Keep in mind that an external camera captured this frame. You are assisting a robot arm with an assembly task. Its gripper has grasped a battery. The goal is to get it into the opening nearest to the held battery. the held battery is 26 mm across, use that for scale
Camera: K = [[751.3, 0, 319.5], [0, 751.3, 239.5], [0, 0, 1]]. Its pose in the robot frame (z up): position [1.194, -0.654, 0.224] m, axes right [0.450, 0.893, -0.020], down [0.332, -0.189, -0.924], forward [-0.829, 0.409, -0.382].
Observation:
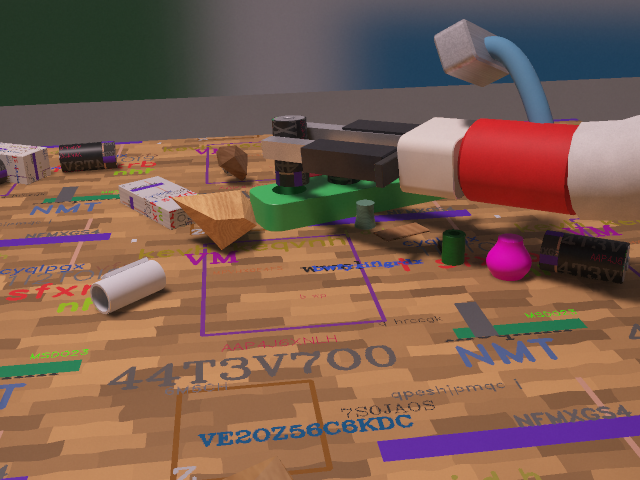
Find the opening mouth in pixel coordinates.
[289, 189]

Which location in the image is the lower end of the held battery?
[292, 182]

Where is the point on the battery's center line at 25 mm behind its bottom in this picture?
[291, 150]

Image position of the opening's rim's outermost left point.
[272, 189]

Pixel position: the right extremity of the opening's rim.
[306, 188]

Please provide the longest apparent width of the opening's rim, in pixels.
34

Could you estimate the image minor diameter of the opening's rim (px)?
11

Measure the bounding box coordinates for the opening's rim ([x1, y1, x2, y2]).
[272, 183, 306, 194]

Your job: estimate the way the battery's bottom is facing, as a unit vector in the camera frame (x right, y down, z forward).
[0.05, 0.95, 0.32]

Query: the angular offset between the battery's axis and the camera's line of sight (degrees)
75.6

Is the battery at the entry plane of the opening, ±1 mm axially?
No

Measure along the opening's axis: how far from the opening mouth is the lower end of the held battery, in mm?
5.6 mm

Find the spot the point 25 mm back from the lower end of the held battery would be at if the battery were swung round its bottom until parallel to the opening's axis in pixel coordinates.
[291, 151]

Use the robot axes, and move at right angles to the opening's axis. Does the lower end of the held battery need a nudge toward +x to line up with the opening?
No

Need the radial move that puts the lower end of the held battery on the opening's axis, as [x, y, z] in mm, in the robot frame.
[-3.1, -1.8, 0.0]

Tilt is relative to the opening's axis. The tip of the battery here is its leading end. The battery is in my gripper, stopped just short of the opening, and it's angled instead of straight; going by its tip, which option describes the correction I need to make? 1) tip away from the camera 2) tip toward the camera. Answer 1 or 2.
1

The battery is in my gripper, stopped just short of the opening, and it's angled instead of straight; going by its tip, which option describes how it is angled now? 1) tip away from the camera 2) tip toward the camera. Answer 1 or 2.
2

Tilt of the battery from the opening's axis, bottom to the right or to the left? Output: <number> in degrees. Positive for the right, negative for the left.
1.3

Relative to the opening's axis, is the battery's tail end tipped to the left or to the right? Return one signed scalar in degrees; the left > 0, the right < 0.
1.3

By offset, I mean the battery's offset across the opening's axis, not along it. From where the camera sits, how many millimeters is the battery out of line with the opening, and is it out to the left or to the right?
2.9 mm, to the right

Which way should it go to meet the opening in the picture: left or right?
Left

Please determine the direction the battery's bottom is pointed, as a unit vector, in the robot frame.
[0.07, -0.01, -1.00]

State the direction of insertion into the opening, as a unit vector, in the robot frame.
[0.00, 0.00, -1.00]

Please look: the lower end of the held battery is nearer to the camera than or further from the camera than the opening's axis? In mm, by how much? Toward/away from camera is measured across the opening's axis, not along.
Hard to tell from this view: probably between 11.0 mm nearer and 0.0 mm. I'd look again from closer, or from another side.
